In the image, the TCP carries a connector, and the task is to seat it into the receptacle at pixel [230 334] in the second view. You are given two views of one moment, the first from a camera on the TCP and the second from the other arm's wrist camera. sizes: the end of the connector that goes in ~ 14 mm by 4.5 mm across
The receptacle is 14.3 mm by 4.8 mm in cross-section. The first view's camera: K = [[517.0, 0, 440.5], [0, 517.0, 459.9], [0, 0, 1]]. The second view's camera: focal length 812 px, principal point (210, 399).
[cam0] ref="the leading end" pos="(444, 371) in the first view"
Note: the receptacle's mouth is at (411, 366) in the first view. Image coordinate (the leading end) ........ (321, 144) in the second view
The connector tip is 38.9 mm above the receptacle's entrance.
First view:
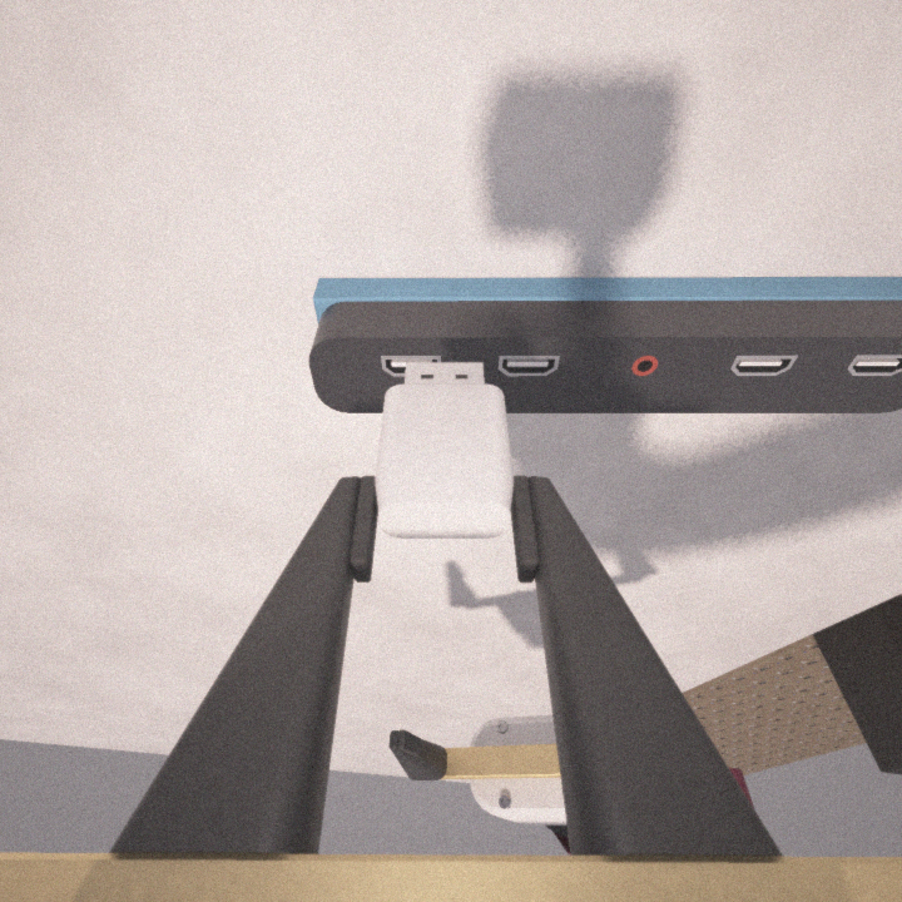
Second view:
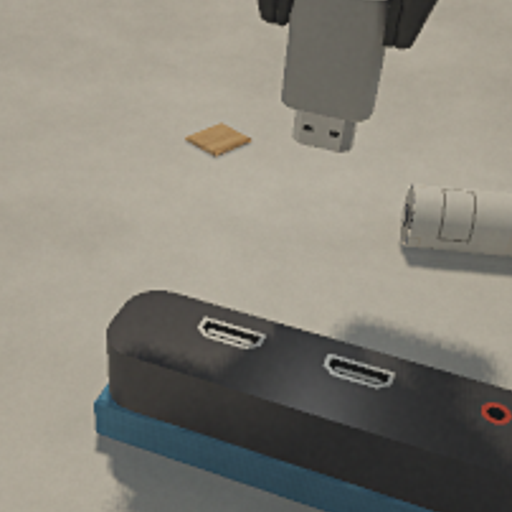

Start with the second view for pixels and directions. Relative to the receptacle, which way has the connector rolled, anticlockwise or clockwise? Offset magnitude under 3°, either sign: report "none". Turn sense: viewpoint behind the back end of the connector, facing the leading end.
none
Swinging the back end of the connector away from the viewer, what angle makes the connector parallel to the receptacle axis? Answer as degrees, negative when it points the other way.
0.0
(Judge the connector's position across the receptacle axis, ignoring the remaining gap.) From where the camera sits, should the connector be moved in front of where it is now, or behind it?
in front
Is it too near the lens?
No
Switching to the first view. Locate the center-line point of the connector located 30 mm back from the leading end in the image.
(444, 498)
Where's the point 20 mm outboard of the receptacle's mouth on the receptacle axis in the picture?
(408, 415)
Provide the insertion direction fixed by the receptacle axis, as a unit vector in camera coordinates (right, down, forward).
[0.00, -0.74, 0.67]
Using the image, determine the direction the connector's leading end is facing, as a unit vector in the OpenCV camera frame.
[0.00, -0.74, 0.67]
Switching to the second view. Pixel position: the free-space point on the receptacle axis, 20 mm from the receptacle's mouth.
(235, 266)
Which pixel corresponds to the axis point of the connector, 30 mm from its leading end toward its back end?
(342, 8)
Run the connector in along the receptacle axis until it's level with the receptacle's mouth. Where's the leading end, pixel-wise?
(300, 281)
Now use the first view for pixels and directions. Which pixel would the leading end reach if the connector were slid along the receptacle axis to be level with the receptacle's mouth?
(444, 269)
